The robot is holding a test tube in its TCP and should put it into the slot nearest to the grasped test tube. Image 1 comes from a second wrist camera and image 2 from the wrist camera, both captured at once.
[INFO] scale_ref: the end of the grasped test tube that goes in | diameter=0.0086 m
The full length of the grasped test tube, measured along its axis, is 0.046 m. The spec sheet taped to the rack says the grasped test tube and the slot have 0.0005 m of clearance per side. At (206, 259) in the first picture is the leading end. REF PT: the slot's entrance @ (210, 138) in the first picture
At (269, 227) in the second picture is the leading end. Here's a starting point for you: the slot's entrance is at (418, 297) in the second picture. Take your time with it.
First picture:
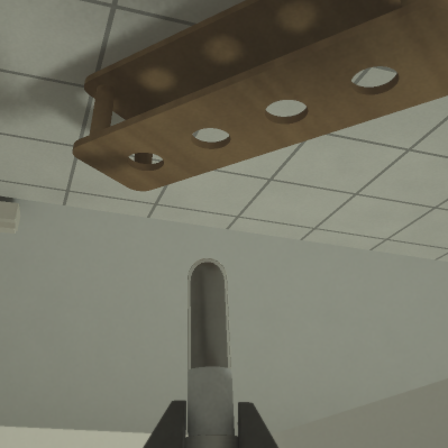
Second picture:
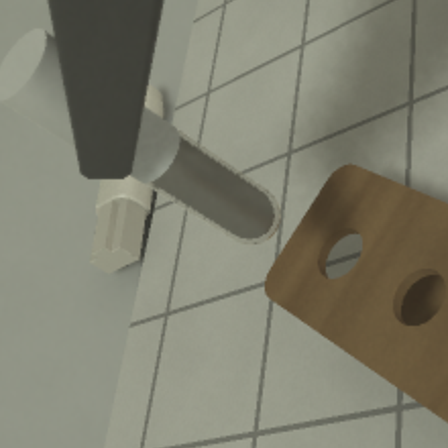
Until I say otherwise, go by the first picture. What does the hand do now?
Swing the test tube's tail end 3° to the left, pivoting on its leading end. Move the test tube 5.1 mm toward the viewer. Then push it straight in.
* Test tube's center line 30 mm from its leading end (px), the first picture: (210, 414)
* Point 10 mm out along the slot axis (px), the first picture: (210, 176)
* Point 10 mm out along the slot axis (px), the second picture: (377, 267)
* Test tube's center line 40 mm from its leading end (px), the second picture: (56, 88)
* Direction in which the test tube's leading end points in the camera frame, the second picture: [0.74, 0.49, 0.46]
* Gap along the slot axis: 27.7 mm
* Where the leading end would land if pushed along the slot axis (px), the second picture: (391, 311)
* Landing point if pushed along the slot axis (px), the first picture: (209, 149)
